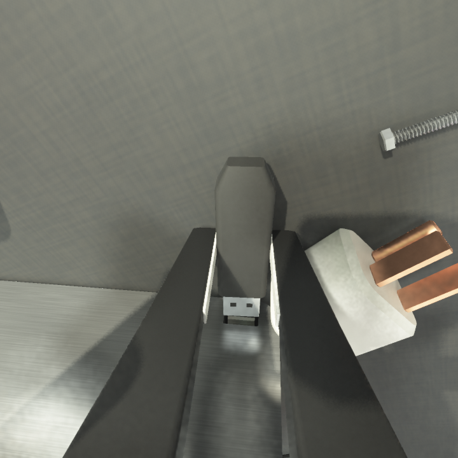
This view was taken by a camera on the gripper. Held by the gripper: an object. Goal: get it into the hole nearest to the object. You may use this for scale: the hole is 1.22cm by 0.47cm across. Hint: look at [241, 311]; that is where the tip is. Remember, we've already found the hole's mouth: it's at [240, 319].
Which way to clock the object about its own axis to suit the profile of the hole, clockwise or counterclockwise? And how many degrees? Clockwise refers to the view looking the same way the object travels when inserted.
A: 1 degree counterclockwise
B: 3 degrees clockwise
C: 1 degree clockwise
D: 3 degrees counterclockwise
B
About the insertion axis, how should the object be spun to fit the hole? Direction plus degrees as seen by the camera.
CW 3°
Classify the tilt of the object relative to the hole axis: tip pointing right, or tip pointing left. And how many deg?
left, 1 degree
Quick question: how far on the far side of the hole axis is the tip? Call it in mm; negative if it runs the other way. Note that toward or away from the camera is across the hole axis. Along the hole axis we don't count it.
0.0
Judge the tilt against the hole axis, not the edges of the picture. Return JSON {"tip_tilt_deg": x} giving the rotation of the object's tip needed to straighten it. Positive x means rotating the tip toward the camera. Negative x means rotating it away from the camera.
{"tip_tilt_deg": -3}
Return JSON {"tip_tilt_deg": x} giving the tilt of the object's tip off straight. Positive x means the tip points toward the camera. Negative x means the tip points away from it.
{"tip_tilt_deg": 3}
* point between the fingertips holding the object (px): [243, 233]
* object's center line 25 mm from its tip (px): [242, 254]
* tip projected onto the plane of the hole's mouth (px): [241, 319]
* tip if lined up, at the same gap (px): [241, 311]
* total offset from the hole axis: 0.1 mm
